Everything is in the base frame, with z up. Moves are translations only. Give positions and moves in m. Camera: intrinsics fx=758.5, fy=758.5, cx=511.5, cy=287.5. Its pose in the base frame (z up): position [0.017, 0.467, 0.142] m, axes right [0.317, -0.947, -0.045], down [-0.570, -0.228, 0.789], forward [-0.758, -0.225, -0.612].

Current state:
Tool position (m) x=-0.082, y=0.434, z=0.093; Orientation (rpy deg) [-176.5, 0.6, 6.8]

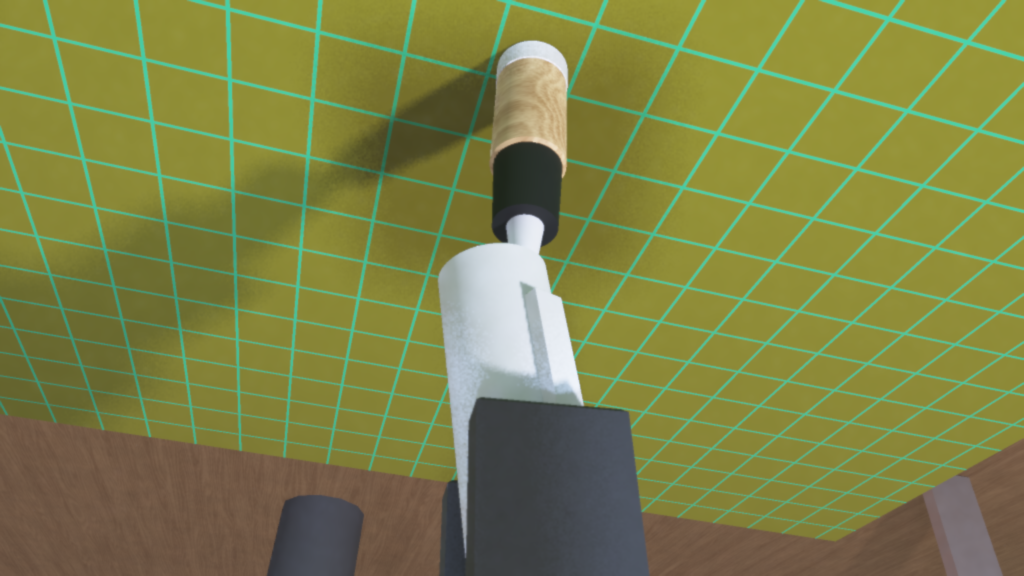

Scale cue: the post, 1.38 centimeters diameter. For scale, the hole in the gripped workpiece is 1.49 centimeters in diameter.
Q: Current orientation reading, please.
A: [-176.5, 0.6, 6.8]

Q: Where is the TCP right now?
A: x=-0.082, y=0.434, z=0.093
